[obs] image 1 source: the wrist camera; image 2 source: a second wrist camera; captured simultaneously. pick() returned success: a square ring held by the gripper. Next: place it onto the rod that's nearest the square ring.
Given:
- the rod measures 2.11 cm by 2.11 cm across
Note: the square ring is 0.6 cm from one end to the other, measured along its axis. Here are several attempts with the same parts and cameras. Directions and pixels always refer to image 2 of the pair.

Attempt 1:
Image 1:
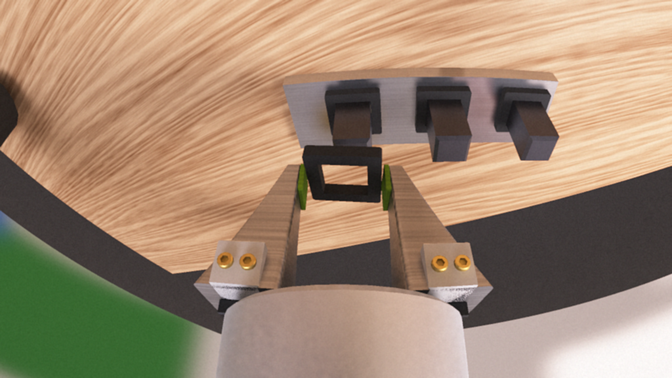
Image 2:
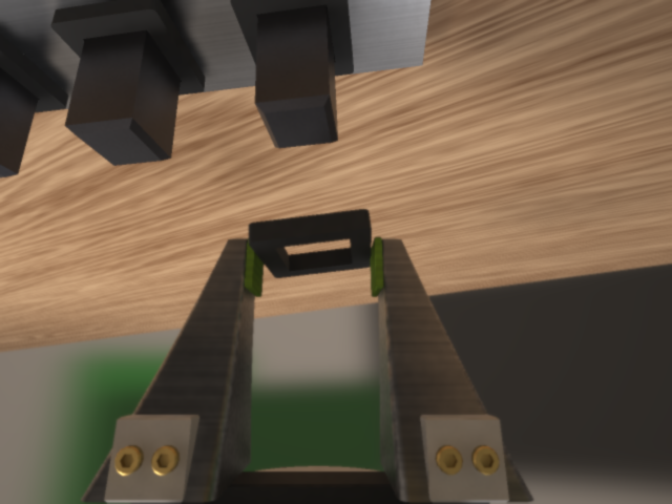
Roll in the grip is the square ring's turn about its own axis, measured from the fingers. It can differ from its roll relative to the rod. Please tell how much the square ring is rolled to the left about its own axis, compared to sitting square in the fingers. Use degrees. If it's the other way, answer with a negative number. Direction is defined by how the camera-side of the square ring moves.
4

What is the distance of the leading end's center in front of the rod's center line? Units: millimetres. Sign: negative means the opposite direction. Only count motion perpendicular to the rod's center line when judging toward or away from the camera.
-18

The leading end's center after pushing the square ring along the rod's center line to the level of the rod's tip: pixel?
(313, 162)

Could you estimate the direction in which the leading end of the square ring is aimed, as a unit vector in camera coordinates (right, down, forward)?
[-0.10, -0.93, 0.36]

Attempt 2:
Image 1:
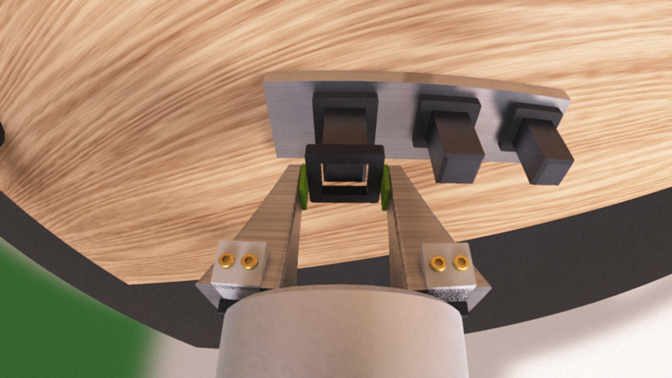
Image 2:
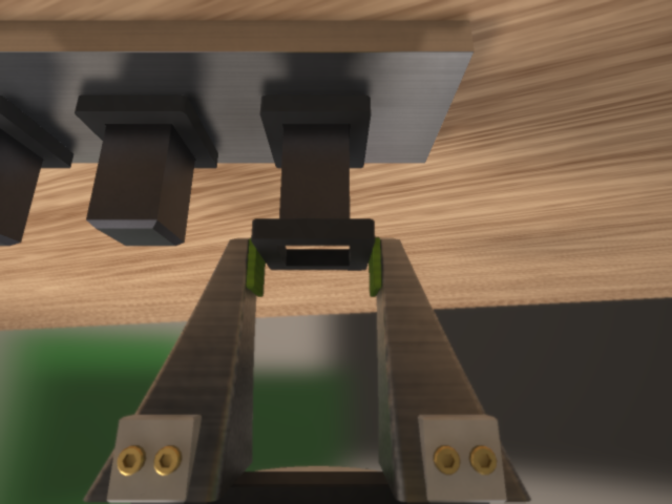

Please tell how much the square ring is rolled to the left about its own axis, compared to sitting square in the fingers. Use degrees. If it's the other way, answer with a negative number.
0

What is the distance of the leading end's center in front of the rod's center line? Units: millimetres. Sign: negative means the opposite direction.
0

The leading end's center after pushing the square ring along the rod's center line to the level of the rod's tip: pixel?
(316, 238)

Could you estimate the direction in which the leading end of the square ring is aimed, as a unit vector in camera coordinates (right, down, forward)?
[0.00, -0.95, 0.30]

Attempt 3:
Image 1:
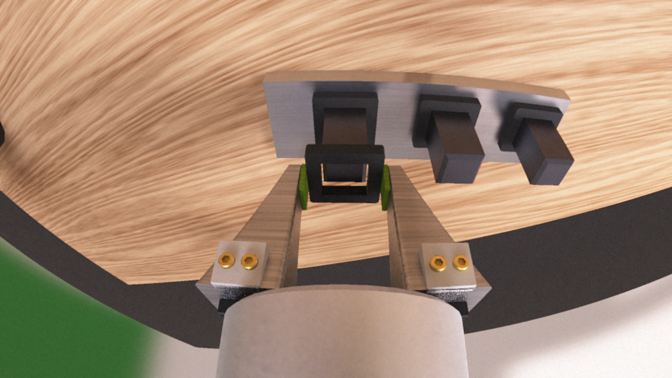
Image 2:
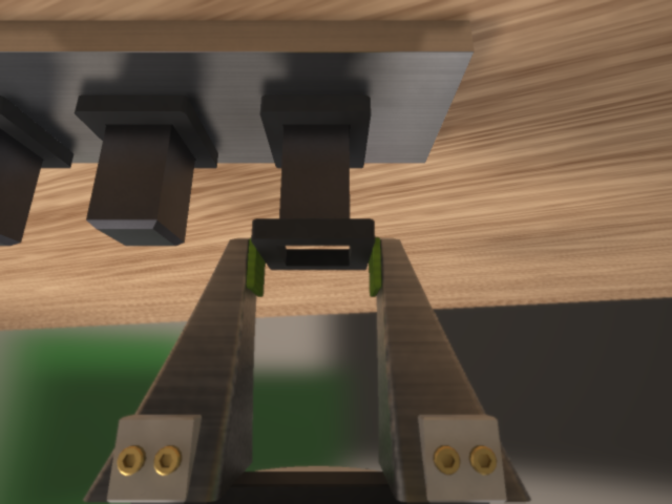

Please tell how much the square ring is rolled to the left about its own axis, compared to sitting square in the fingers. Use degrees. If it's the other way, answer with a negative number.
0

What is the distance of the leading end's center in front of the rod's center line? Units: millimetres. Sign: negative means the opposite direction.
0

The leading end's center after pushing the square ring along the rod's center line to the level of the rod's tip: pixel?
(316, 238)

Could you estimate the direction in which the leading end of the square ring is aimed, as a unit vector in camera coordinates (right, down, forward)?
[0.00, -0.95, 0.30]

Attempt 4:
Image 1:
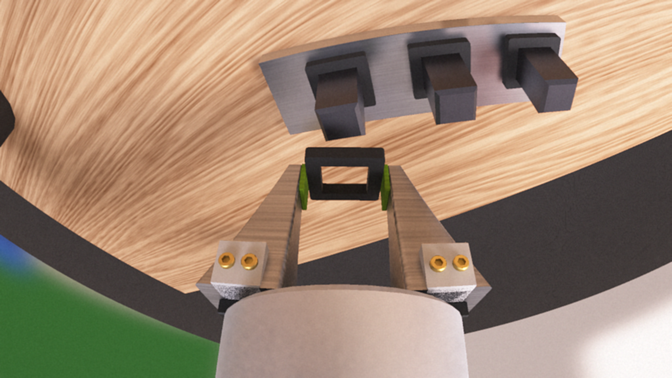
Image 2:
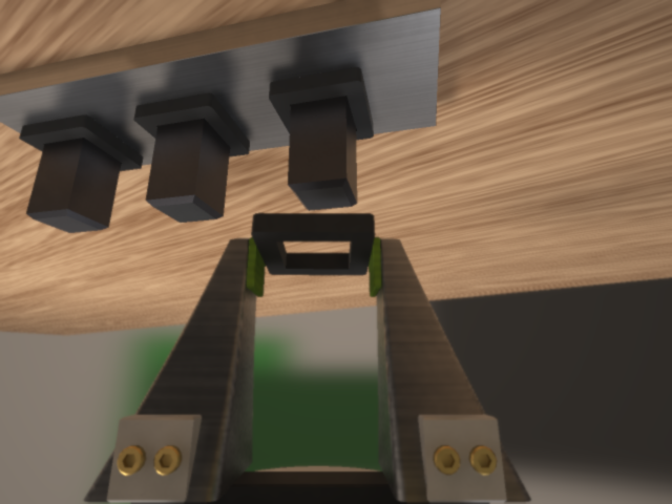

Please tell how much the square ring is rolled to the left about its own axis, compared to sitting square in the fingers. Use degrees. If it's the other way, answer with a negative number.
0

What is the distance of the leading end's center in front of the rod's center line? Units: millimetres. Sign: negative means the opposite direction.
11

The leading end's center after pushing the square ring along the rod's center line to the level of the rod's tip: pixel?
(317, 184)

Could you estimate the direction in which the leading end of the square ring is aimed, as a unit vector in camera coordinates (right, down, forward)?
[0.00, -0.92, 0.40]
